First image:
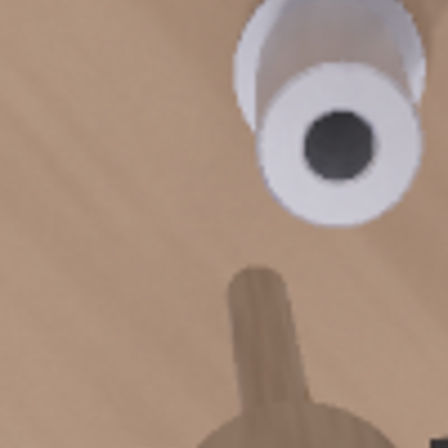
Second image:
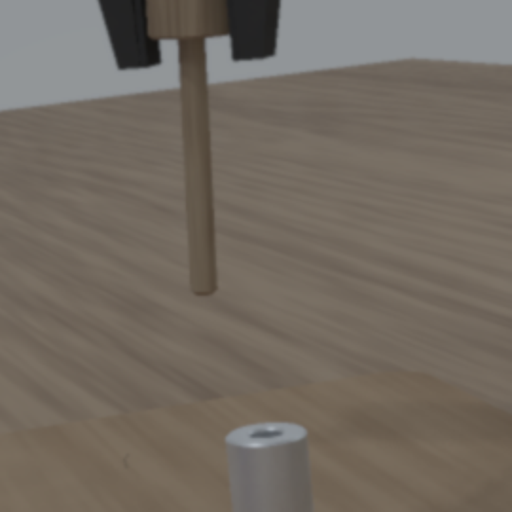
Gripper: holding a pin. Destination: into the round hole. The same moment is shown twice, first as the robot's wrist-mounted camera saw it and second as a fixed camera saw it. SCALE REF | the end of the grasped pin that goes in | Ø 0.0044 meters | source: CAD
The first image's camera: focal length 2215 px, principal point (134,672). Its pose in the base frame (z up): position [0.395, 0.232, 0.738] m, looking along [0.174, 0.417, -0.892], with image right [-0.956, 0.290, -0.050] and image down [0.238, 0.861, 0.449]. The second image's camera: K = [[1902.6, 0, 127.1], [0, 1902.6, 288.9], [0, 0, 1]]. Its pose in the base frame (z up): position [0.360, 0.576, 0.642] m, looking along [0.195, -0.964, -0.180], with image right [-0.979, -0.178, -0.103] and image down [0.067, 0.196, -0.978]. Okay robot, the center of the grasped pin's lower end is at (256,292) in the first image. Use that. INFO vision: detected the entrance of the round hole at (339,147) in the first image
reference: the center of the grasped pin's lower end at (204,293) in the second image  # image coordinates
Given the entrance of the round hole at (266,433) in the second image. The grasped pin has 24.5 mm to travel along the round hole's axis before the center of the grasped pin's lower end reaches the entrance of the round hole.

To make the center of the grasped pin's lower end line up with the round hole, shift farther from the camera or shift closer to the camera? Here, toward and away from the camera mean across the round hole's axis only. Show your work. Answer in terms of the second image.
The second image: tip at (204,293), round hole at (266,433)
The first image: tip at (256,292), round hole at (339,147)
Let g be the gap along the axis, d the offset away from the second image's camera, and s the offset to the right in the second image
s ≈ -7.9 mm
In the second image it looks 23.3 mm out along the axis: 0.97 g + 0.26 d = 23.3
In the first image it looks 9.1 mm out along the axis: 0.23 g - 0.94 d - 0.25 s = 9.1
Solving: g = 24.4 mm, d = -1.6 mm
So: farther
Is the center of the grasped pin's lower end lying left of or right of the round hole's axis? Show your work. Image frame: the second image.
Tip at (204,293), round hole at (266,433)
Gap along the axis ≈ 24.5 mm
Pushed straight in, it lands at (218,439)
Its miss has a component of 48.0 px left
Scale that way ≈ 6.08 px/mm
Offset = 48.0 / 6.08 = 7.9 mm
So: left
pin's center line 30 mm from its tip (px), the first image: (281,440)
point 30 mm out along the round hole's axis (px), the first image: (354,252)
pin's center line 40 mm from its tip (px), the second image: (191,46)
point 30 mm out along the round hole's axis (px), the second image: (249,254)
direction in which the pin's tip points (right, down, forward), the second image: [0.06, 0.98, 0.20]
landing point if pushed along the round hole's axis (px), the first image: (256,203)
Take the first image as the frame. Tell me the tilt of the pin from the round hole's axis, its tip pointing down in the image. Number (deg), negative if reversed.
0
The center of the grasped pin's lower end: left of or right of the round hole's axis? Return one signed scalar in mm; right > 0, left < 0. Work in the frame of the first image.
-6.5
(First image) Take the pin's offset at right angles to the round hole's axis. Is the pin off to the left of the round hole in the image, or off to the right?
It's off to the left.
